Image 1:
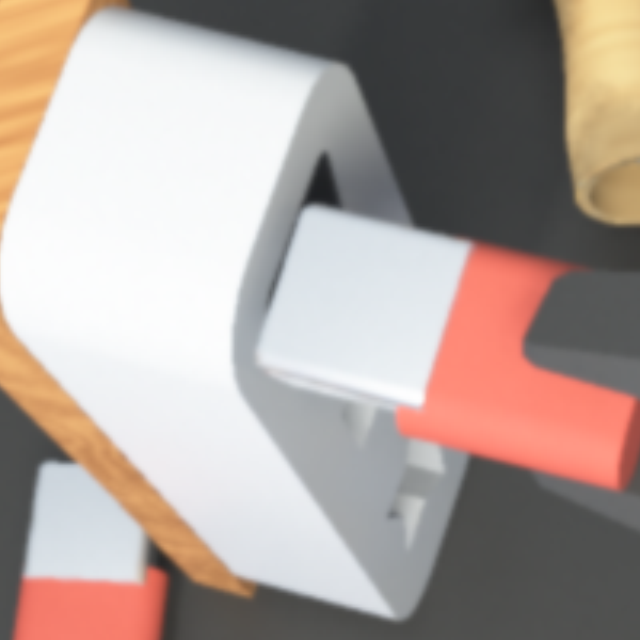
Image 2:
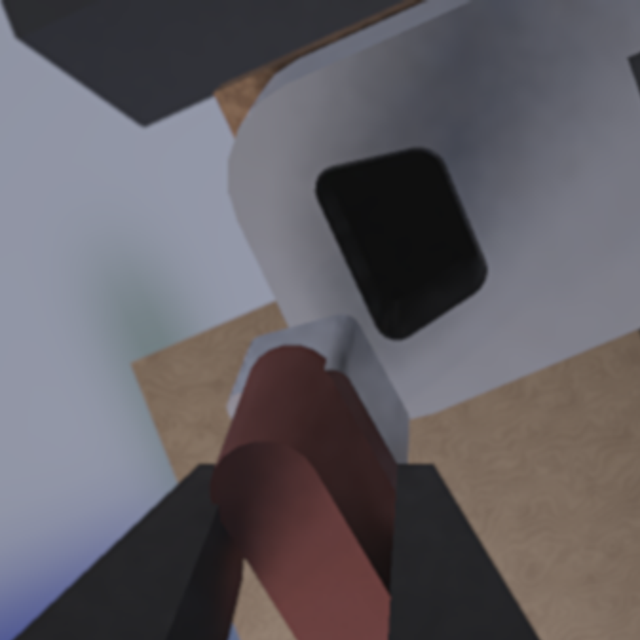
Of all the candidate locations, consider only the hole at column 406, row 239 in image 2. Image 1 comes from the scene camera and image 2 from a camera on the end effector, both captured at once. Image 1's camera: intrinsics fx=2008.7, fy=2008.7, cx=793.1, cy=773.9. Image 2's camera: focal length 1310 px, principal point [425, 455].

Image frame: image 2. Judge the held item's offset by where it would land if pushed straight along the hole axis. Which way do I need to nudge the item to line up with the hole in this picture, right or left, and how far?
Right, 8 mm
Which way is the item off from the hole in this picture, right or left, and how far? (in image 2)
Left, 8 mm
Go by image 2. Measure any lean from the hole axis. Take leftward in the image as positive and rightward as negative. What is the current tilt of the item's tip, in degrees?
-2°
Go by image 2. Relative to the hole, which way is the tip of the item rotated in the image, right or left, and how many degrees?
Right, 2 degrees
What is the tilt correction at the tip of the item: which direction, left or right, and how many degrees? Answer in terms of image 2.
Left, 2°
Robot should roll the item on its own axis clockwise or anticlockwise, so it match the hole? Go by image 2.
clockwise
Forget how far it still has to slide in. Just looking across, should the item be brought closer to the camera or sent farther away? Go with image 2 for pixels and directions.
closer
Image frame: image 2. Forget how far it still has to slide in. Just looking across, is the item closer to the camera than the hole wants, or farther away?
farther away
